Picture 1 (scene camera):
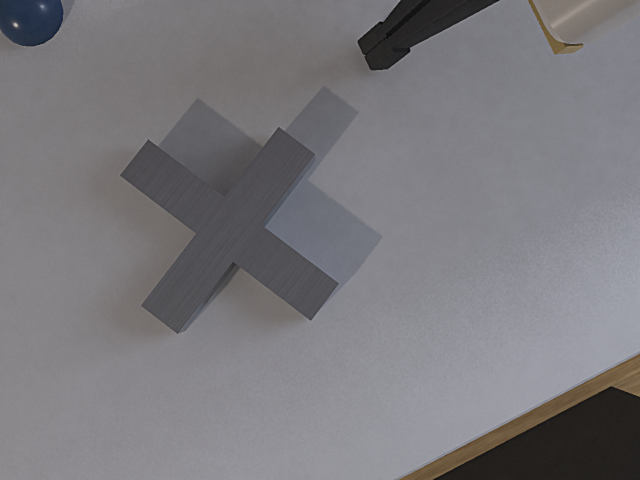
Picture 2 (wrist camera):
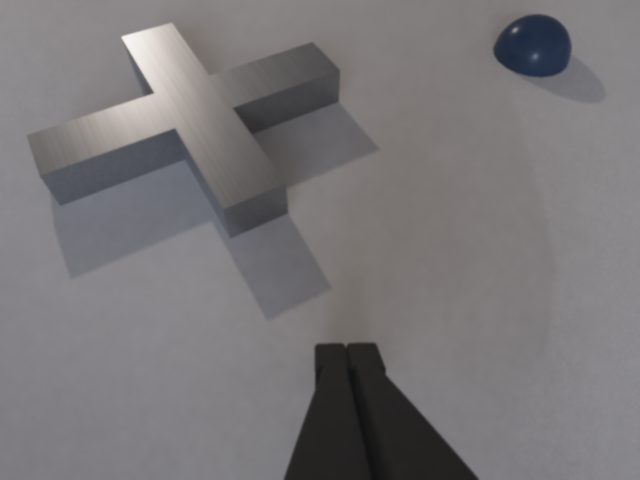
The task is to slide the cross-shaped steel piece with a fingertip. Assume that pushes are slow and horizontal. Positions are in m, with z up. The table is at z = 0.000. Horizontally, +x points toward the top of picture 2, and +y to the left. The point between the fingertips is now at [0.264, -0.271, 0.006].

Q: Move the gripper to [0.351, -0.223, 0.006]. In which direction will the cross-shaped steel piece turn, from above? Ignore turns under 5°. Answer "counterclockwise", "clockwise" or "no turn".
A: no turn

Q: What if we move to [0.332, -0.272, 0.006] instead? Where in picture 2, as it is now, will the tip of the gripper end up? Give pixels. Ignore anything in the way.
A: [341, 201]
